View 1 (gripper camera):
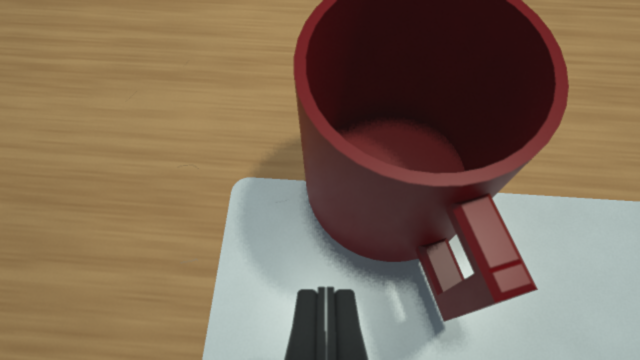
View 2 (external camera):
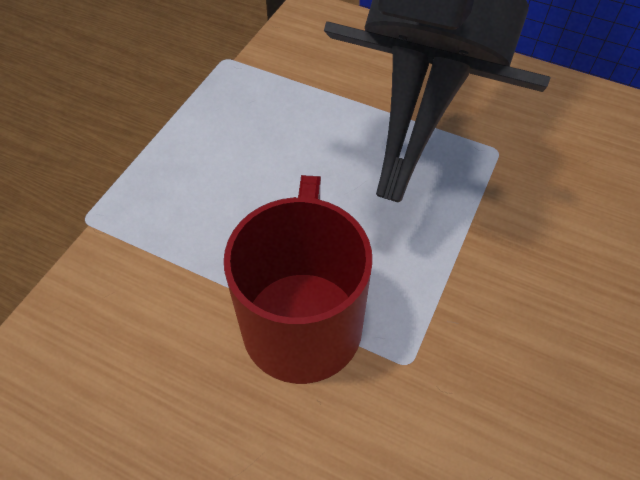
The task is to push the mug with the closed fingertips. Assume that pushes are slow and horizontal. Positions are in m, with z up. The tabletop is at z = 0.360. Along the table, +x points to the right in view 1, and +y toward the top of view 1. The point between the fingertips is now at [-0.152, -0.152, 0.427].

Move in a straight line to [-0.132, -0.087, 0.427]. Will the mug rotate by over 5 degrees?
Yes.

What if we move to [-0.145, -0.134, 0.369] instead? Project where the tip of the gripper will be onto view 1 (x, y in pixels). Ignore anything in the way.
[343, 278]

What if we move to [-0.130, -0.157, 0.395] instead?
[394, 337]
